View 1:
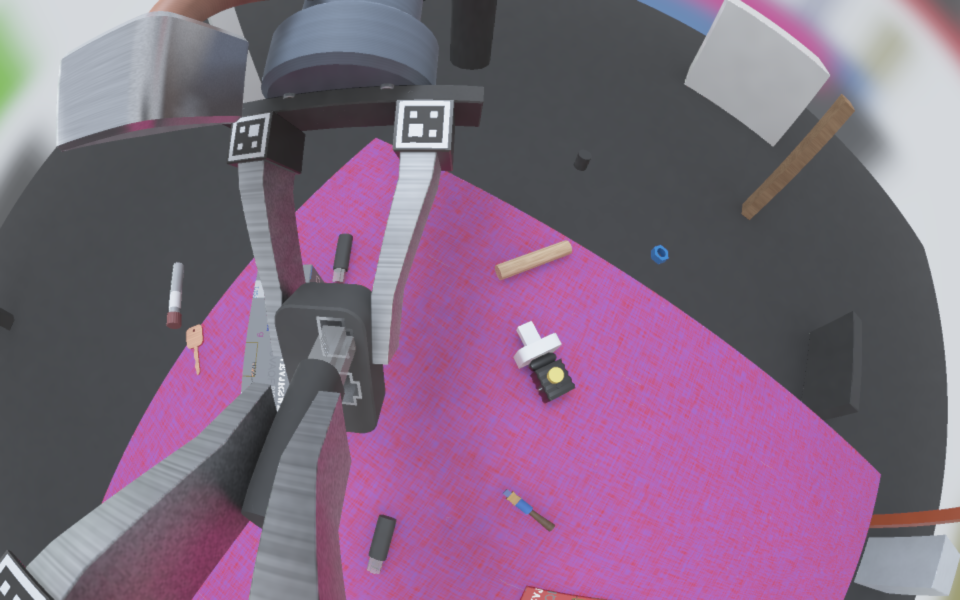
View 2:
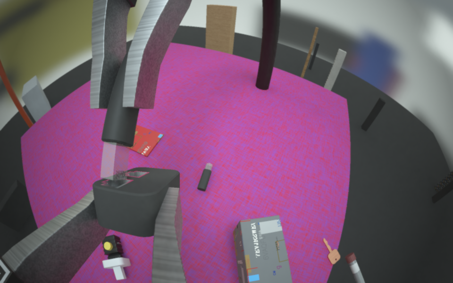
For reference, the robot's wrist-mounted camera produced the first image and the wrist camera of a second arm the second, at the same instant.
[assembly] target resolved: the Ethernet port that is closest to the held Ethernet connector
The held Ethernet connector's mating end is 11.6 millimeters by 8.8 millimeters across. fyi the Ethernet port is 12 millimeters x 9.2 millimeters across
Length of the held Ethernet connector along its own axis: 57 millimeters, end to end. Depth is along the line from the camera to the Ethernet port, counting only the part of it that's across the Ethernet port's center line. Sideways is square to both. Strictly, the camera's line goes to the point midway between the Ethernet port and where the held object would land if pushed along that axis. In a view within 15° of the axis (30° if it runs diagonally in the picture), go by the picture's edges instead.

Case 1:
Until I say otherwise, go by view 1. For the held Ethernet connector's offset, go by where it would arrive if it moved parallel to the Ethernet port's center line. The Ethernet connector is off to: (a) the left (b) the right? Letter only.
b

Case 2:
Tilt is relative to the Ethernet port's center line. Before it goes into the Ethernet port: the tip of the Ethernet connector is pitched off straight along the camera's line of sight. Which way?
Toward the lens

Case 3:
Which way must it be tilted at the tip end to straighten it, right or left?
right
